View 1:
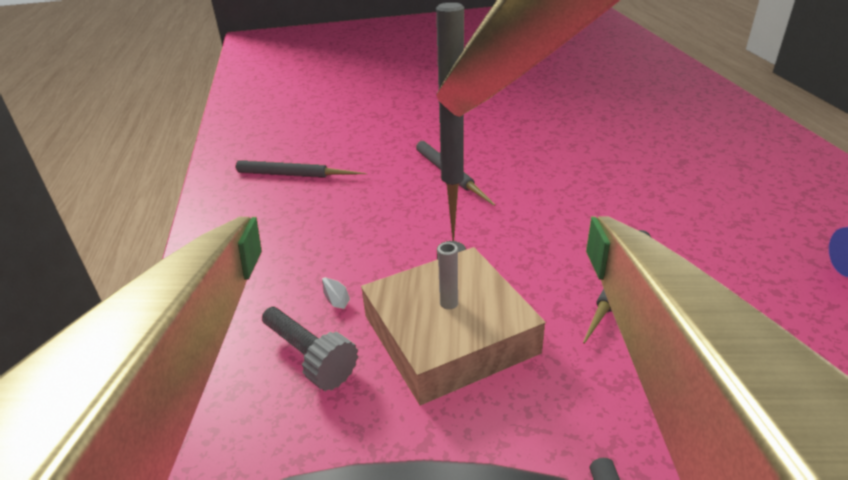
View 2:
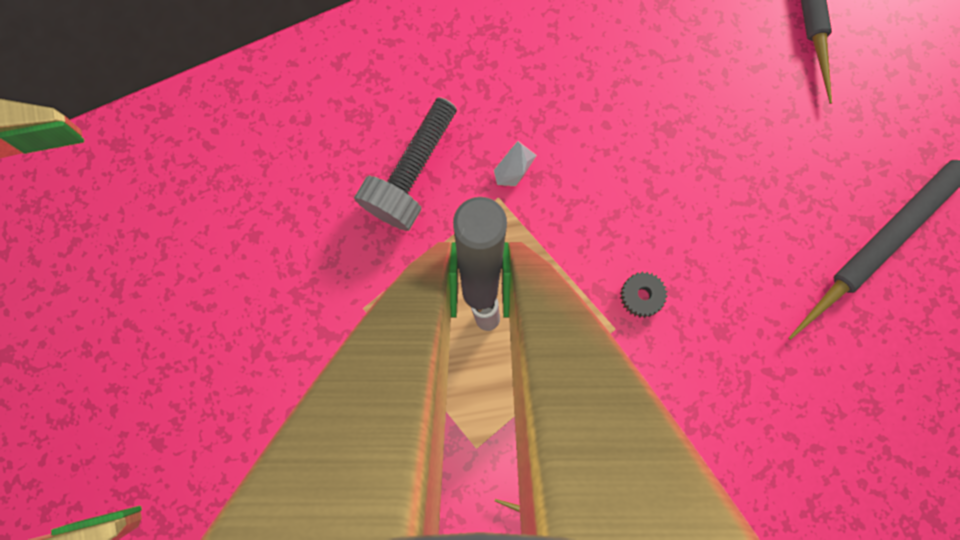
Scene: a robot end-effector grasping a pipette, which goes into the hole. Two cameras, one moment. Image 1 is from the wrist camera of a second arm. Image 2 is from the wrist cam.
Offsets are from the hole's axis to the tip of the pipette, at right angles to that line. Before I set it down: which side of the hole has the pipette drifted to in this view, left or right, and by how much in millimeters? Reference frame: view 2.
Left, 1.3 millimeters
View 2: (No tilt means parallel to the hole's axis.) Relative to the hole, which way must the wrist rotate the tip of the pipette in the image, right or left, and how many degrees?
Right, 3 degrees
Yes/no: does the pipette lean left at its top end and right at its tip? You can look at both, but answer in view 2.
no
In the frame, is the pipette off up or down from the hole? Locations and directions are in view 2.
down
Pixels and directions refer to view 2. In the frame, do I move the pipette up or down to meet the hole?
up
